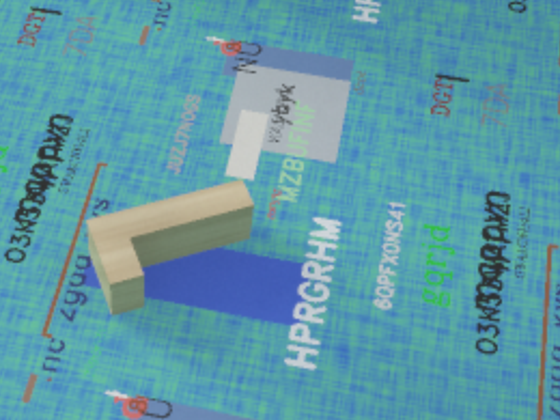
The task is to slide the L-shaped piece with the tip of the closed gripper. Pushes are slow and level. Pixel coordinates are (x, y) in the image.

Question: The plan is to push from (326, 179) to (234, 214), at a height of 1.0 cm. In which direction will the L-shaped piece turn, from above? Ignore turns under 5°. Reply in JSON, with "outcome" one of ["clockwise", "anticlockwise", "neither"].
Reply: {"outcome": "neither"}
